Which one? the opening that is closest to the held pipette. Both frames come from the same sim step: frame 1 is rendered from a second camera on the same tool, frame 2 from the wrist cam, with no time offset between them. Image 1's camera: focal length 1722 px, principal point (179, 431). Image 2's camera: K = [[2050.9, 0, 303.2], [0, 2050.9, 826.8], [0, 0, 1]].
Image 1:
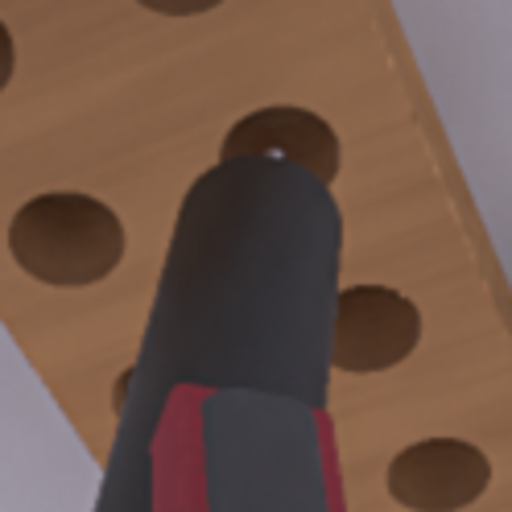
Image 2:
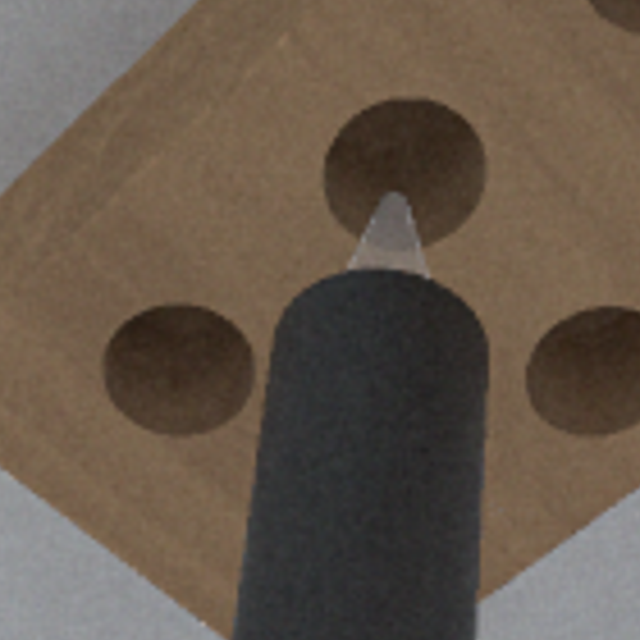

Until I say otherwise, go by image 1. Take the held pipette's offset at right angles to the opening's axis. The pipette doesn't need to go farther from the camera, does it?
Yes, it does.
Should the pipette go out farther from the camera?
Yes
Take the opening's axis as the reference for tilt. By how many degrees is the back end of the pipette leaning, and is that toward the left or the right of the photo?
5.6°, toward the left.
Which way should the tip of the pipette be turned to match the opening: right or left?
Left
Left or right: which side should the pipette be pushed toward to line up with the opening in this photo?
right
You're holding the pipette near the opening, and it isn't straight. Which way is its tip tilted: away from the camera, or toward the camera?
away
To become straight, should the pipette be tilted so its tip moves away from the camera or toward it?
It should be tilted so its tip moves toward the camera.
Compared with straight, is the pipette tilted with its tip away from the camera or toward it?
It's tilted with its tip away from the camera.
